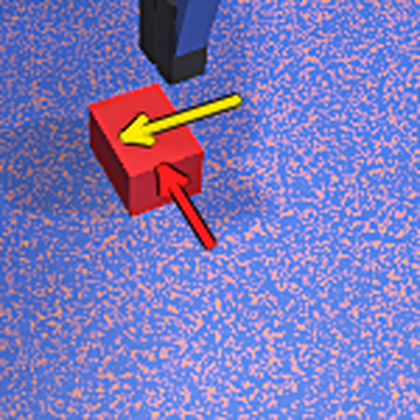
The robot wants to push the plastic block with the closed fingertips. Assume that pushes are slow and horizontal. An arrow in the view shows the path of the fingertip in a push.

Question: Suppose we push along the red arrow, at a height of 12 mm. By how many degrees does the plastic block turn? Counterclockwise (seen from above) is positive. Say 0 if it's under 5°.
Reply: 0
